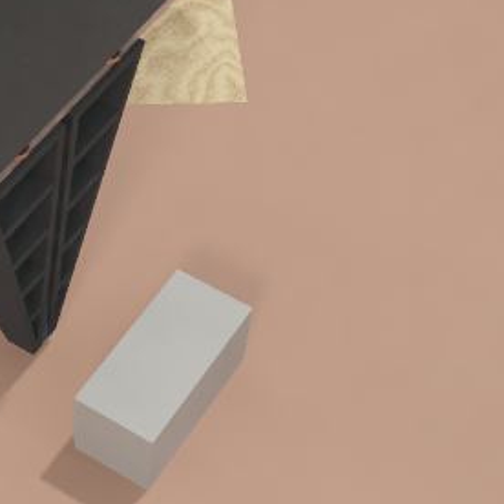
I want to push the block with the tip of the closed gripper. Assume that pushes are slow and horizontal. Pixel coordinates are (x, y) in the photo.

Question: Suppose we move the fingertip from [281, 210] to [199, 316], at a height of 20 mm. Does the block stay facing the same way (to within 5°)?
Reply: Yes
